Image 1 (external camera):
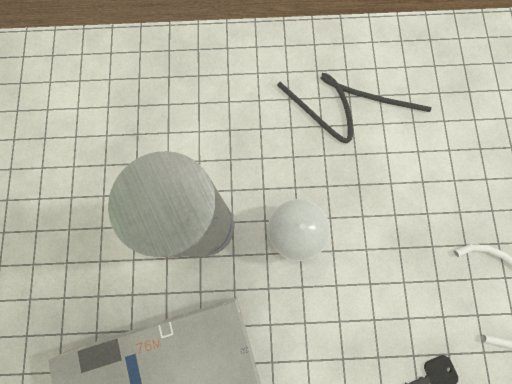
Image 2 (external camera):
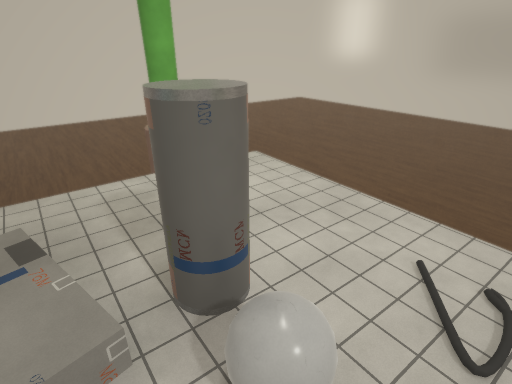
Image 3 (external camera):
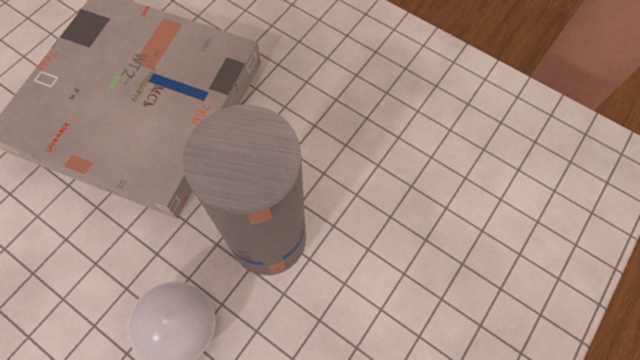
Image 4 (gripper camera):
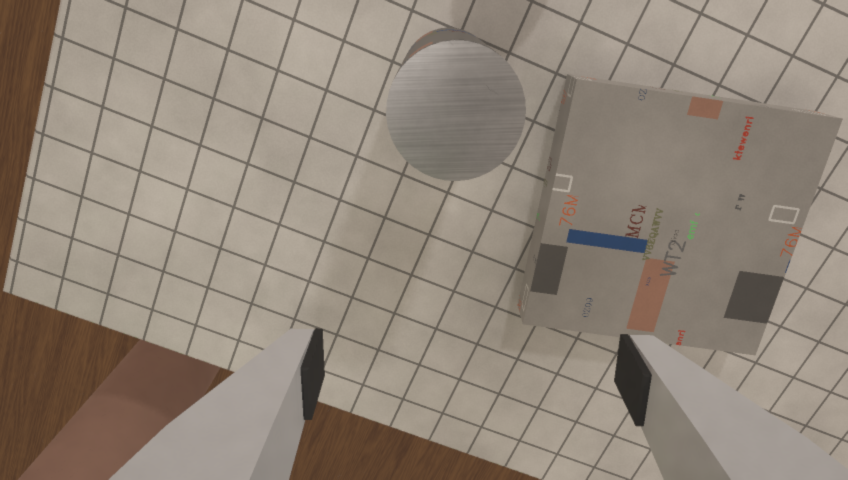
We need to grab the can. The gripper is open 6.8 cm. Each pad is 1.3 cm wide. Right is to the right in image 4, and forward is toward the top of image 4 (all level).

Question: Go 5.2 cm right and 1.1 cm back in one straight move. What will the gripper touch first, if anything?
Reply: Nothing
